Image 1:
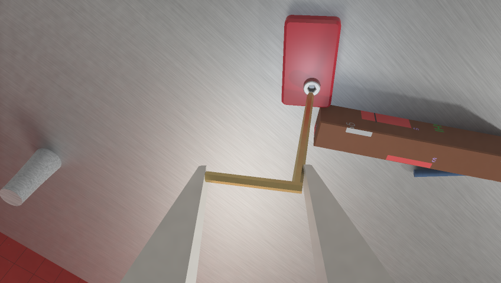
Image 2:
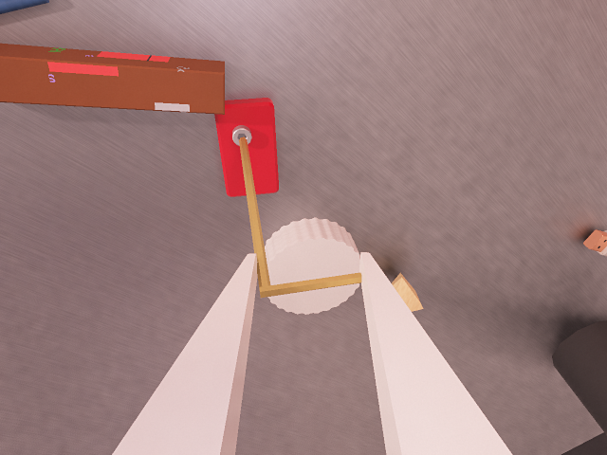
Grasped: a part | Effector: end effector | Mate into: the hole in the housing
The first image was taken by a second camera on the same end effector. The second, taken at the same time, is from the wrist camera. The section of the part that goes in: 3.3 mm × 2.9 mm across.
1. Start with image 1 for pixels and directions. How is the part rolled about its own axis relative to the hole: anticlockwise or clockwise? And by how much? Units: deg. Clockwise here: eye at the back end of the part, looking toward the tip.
Can't tell exactly from this view: probably between 27.0° clockwise and 6.0° anticlockwise. I'd look again from closer, or from another side.
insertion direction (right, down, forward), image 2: [-0.16, -0.58, 0.80]
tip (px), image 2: (242, 139)
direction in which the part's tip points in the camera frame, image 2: [-0.19, -0.69, 0.70]
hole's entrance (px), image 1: (311, 89)
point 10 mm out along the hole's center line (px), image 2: (243, 147)
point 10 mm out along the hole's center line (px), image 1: (310, 99)

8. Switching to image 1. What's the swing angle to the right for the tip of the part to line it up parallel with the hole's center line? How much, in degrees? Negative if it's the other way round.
-1.4
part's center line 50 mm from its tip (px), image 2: (255, 221)
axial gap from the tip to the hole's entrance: 4.5 mm
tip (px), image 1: (310, 95)
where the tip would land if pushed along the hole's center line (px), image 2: (242, 135)

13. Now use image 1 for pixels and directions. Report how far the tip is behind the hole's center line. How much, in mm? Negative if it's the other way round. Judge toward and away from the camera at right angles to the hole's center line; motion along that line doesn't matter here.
1.0

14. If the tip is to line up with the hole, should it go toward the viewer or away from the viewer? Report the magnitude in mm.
toward, 1.0 mm
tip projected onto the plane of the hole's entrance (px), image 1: (310, 90)
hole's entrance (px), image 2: (242, 137)

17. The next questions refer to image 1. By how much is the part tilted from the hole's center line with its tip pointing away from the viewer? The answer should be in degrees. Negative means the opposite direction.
8.7

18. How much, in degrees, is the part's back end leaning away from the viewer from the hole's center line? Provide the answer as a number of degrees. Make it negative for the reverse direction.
-8.7

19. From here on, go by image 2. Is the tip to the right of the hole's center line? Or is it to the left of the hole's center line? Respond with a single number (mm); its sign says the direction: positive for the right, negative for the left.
0.2
